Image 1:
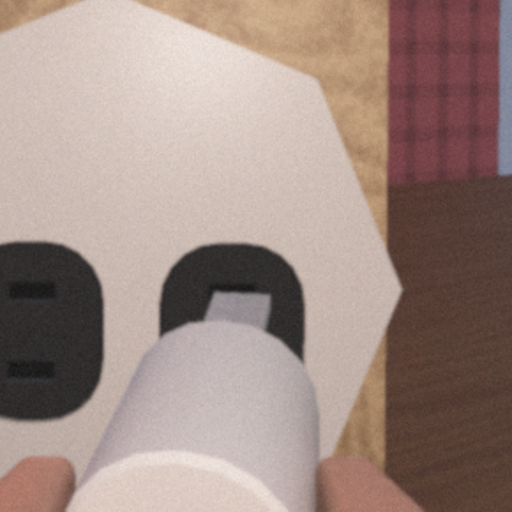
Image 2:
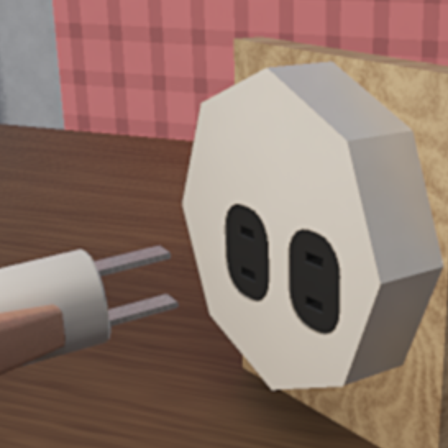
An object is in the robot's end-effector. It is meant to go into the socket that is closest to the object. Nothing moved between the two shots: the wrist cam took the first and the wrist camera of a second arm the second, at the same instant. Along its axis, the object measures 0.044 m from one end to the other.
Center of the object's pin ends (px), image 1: (242, 352)
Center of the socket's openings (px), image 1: (231, 333)
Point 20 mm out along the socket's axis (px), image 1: (236, 377)
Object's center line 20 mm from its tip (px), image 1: (221, 439)
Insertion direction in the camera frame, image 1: [0.00, 0.00, 1.00]
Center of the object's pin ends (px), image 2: (169, 276)
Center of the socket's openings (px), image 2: (313, 282)
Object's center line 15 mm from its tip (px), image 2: (110, 291)
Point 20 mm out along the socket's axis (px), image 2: (252, 298)
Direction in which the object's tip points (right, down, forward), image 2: [0.86, -0.27, 0.44]
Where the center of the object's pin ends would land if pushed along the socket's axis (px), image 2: (312, 243)
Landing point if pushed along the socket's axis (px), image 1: (231, 264)
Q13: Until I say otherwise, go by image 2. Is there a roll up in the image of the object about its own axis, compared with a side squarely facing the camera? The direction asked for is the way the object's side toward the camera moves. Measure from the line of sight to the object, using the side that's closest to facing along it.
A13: No
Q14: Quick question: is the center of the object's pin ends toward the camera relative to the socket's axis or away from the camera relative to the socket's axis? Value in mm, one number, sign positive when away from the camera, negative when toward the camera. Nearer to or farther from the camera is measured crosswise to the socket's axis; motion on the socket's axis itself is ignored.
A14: -4.1
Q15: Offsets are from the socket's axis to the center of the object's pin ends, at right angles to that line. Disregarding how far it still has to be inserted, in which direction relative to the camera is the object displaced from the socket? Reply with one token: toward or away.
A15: toward
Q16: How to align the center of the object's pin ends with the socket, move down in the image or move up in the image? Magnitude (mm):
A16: Down, 10.2 mm
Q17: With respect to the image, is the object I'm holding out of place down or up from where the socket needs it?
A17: up
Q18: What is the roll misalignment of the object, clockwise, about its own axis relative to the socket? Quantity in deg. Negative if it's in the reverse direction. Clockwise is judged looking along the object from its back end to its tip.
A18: -1
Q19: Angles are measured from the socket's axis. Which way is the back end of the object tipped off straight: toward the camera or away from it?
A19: The back end is tipped away from the camera.
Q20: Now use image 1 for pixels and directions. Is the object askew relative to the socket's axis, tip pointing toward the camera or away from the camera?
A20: Toward
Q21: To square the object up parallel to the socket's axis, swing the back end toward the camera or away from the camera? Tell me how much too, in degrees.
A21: Toward, 4°
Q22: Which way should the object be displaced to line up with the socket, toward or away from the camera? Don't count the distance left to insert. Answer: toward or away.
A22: away
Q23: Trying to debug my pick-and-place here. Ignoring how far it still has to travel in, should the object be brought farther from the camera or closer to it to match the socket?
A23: Farther
